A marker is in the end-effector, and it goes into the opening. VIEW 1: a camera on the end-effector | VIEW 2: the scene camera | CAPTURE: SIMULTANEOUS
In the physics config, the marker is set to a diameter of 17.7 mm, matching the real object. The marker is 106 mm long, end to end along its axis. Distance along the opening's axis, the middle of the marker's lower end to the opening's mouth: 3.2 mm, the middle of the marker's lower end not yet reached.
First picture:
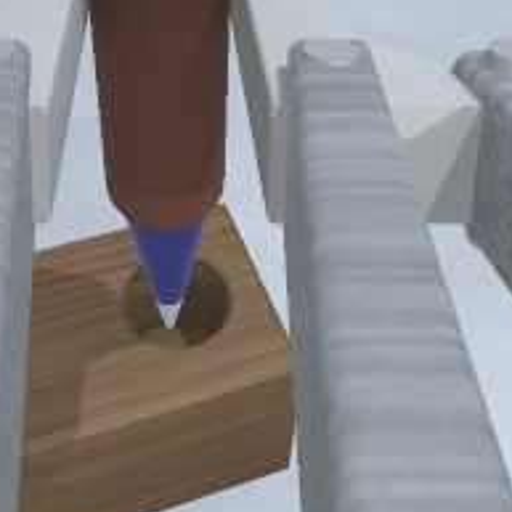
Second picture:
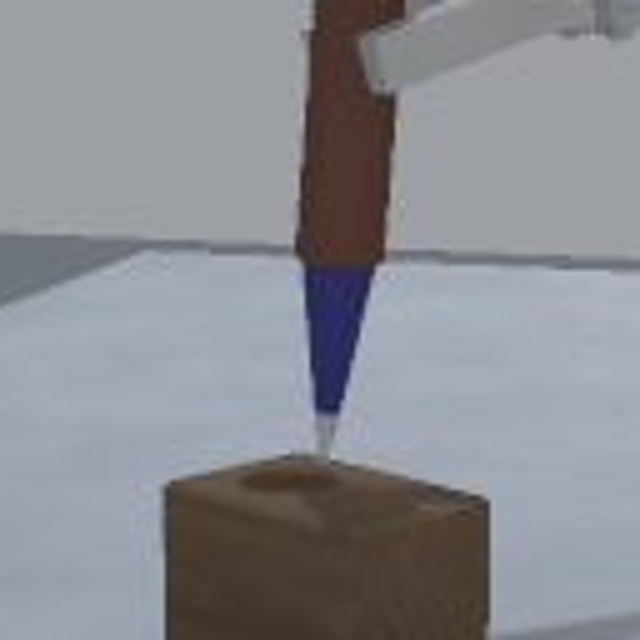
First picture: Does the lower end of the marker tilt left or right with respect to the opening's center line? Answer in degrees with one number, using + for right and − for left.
+1

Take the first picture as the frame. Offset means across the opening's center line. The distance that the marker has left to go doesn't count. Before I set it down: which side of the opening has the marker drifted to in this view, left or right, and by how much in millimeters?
Left, 1.1 millimeters

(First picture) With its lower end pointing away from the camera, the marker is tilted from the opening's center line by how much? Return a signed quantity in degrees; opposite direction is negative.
+4

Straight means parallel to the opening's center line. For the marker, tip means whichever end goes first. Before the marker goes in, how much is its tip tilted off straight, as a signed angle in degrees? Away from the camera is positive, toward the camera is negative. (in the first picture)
+4°

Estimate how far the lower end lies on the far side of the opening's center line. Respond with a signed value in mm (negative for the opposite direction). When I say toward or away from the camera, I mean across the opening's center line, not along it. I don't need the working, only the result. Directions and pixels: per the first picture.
-7.7
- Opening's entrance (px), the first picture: (175, 295)
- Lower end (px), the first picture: (169, 323)
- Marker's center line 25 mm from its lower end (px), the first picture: (167, 240)
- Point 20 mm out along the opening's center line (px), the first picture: (177, 224)
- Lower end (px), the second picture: (323, 461)
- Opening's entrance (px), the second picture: (286, 479)
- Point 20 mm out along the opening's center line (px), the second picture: (285, 381)
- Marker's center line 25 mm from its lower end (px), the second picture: (333, 338)
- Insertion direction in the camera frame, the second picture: [0.02, 0.96, 0.28]
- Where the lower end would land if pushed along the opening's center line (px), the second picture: (323, 476)
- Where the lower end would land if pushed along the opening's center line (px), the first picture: (169, 333)
